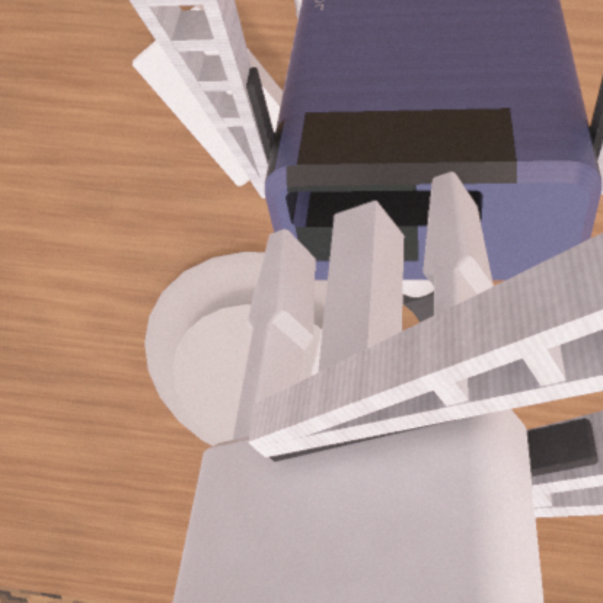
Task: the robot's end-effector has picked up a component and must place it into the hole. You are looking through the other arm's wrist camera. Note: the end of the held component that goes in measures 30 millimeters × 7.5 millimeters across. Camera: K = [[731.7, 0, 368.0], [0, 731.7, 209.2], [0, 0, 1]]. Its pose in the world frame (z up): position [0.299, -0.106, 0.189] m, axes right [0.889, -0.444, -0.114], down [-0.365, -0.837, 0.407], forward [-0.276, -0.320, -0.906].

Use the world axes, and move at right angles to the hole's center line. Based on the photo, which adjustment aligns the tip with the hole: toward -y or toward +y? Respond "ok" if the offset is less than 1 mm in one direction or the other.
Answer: -y

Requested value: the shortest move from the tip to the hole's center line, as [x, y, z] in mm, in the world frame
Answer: [-5.2, -12.4, -5.8]

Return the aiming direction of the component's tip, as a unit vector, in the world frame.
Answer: [0.13, 0.39, -0.91]

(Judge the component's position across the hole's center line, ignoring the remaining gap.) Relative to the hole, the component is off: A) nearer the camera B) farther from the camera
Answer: A

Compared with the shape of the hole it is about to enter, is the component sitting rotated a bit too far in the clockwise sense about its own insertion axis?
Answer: No

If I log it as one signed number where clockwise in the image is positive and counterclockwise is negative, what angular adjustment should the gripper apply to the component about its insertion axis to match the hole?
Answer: 25°

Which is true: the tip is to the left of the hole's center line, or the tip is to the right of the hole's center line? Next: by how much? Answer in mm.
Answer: 2 mm left

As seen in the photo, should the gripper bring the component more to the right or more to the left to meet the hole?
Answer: It should bring it more to the right.

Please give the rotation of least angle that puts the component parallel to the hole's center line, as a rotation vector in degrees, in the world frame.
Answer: [-1, 0, 0]
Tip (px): (369, 222)
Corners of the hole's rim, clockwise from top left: (283, 191), (483, 189), (481, 225), (291, 227)
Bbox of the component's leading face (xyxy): [267, 170, 478, 266]
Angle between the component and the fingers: 92°
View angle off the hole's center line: 47°
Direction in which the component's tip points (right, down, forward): [0.05, -0.74, 0.67]
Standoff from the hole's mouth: 16 mm
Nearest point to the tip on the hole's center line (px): (380, 289)
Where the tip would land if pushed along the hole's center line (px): (375, 140)
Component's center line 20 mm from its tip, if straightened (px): (361, 357)
